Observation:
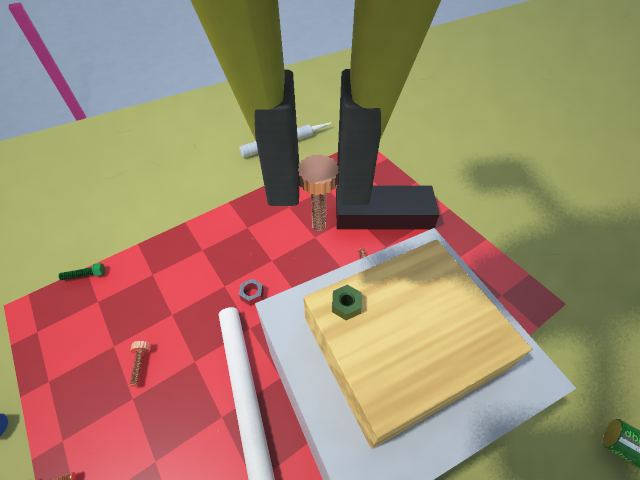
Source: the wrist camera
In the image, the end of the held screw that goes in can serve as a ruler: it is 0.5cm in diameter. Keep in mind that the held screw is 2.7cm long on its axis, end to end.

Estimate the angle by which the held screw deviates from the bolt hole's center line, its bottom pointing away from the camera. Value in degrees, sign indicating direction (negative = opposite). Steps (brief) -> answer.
If it were straight, the held screw would be seen about 40° from end-on
It's seen about 37° from end-on
Its upper end leans 40 - 37 = 3° toward the camera, so its bottom points away from the camera
=> 3
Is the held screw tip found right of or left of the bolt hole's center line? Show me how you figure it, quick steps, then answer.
Bottom at (319, 225), bolt hole at (347, 299)
Gap along the axis ≈ 44.5 mm
Pushed straight in, it lands at (320, 290)
Its miss has a component of 27.3 px left
Scale that way ≈ 2.29 px/mm
Offset = 27.3 / 2.29 = 11.9 mm
=> left
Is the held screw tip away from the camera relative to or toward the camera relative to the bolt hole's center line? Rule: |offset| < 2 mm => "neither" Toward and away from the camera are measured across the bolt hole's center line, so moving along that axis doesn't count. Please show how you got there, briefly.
Bottom at (319, 225), bolt hole at (347, 299)
Gap along the axis ≈ 44.5 mm
Pushed straight in, it lands at (320, 290)
Its miss has a component of 7.0 px away from the camera
Scale that way ≈ 2.01 px/mm
Offset = 7.0 / 2.01 = 3.5 mm
=> away
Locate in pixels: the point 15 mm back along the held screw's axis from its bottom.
(318, 197)
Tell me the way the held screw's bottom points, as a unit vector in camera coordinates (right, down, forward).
[0.00, 0.57, 0.82]
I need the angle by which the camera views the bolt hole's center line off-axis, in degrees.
29 degrees
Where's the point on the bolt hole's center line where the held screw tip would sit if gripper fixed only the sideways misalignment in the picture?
(353, 235)
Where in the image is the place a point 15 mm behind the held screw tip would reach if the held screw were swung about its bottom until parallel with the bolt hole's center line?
(318, 195)
